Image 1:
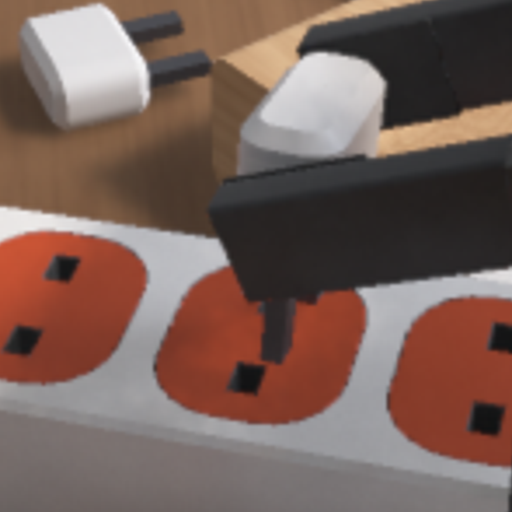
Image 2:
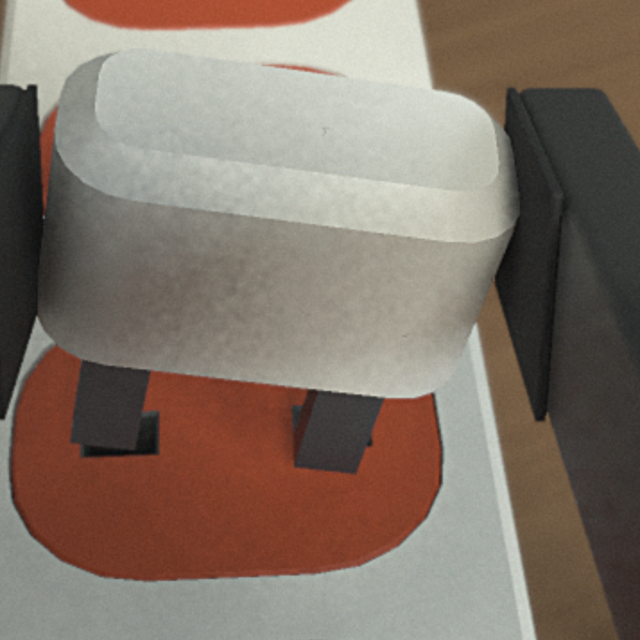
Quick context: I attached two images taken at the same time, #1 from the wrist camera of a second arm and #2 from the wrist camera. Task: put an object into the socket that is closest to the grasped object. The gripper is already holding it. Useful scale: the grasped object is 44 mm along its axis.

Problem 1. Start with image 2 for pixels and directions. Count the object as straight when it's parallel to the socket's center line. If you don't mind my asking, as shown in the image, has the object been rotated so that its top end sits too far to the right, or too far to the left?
Its top end sits 10.1° too far to the right.
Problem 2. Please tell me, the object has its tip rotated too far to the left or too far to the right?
Too far to the left.
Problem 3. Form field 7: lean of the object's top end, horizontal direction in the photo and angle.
Right, 10.1°
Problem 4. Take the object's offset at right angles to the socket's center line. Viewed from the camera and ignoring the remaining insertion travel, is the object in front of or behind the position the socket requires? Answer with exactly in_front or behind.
in_front
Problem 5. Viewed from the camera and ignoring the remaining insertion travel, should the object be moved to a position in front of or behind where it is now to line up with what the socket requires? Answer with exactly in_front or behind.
behind
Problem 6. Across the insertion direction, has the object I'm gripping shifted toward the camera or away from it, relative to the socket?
It has shifted toward the camera.
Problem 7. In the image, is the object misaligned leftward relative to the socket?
Yes
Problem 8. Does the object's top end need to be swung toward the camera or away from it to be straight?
The top end needs to be swung away from the camera.
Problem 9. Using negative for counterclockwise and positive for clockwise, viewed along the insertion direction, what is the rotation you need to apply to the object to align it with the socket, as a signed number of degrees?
-3.0°
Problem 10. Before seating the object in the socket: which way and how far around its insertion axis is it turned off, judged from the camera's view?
clockwise 3.0°
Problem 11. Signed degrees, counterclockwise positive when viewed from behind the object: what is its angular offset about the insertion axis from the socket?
-3.0
